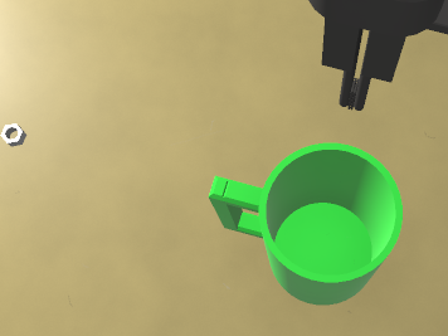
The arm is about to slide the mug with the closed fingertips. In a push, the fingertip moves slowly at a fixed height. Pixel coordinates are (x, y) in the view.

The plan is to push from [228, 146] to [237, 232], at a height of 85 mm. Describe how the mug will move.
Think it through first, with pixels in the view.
In the view, it goes mostly down.
The center of mass is at [314, 233]. Projected to the push's height, it's at [316, 217].
The push's line passes left of the center of mass.
Pushing down, left of the center of mass, turns it counterclockwise.
Answer: It slides, and turns counterclockwise by about 30° (seen from above).
